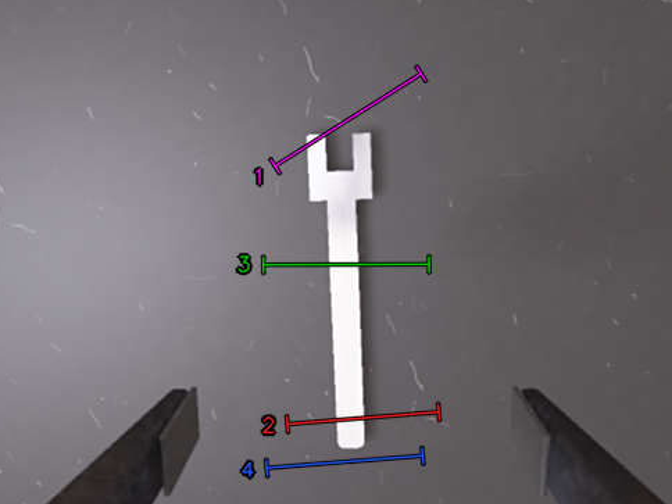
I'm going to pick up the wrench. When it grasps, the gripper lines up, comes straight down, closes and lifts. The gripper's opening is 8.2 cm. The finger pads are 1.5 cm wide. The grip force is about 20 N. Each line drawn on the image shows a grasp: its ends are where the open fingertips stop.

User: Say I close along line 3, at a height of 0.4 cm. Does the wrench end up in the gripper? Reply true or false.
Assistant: true
